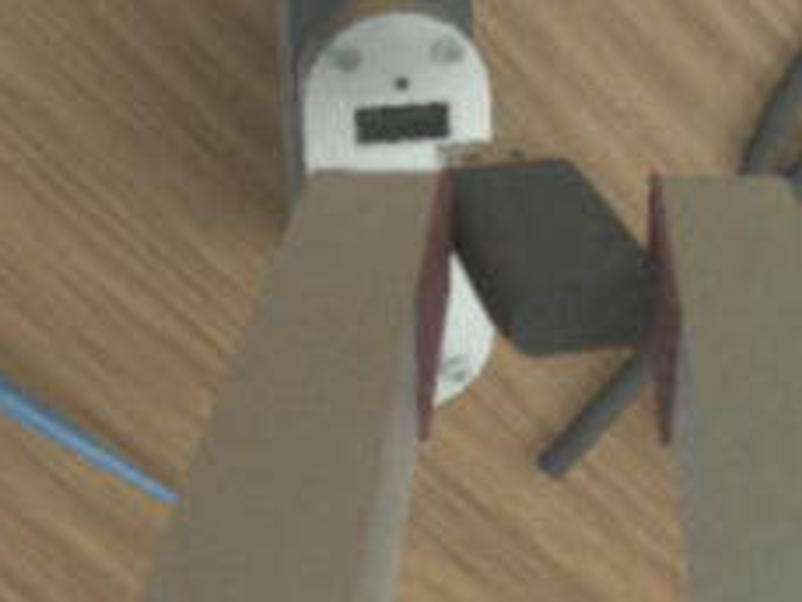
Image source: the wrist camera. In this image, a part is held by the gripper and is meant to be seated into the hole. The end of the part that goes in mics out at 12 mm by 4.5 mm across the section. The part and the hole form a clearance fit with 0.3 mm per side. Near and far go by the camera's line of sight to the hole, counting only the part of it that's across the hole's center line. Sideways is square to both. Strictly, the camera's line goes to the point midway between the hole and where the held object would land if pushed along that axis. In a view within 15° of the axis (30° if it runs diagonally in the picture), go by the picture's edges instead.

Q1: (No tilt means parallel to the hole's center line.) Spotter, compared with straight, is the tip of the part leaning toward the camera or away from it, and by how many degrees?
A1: Toward the camera, 4°
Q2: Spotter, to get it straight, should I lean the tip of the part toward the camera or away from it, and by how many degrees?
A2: Away from the camera, 4°
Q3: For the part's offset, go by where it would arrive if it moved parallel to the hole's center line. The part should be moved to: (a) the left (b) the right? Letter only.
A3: a
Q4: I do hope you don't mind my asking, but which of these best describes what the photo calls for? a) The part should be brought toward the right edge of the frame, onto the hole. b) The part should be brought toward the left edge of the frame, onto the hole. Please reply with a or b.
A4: b
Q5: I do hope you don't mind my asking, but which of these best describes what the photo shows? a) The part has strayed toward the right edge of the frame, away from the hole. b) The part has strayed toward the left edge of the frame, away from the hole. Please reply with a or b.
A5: a
